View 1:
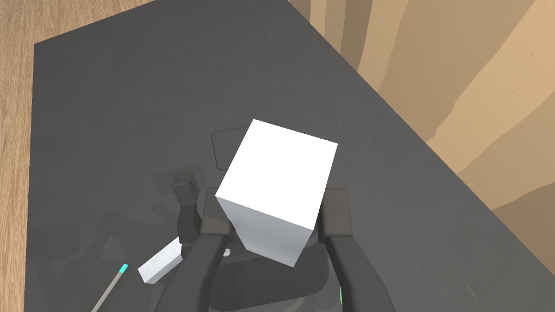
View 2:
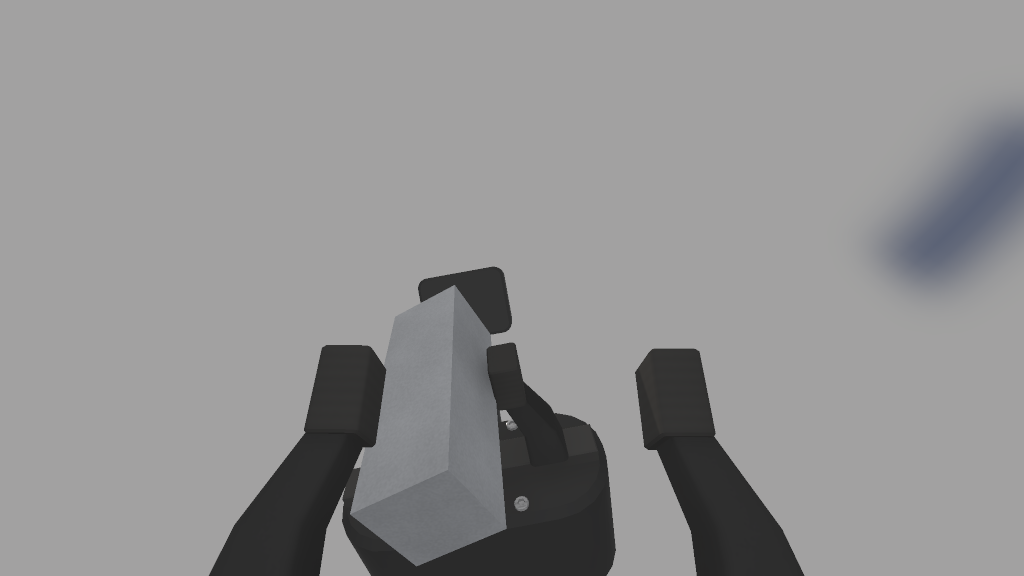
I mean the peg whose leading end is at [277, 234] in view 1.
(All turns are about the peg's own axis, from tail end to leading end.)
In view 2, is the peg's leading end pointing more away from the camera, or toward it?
Toward
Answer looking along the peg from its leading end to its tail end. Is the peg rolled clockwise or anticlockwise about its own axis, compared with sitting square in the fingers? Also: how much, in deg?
Anticlockwise, 19°
